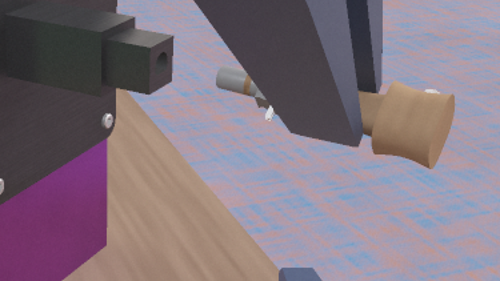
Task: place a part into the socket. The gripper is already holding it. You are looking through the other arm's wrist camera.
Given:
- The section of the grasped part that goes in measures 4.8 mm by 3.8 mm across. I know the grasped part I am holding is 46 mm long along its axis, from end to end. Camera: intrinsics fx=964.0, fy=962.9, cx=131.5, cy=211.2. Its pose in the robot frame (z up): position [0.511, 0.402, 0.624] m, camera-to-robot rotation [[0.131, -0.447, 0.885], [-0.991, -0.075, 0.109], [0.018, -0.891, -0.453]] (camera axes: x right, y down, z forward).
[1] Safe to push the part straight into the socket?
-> Not yet. Swing the part's rear end 2.7° toward the top of the picture, pivoting on its tip. Turn it 41.0° clockwise, as seen from its rear end. Then slide it straight in.
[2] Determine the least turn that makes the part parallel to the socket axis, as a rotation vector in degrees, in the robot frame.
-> [-2, 1, 2]
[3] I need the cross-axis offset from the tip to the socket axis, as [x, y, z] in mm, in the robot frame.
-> [0.1, 0.0, -0.1]
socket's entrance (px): [161, 65]
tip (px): [221, 76]
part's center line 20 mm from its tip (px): [311, 99]
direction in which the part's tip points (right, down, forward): [-0.85, -0.29, 0.45]
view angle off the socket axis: 63.7°
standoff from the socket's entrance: 13.9 mm
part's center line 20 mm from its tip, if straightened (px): [313, 94]
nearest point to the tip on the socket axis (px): [221, 76]
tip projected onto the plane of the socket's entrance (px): [161, 64]
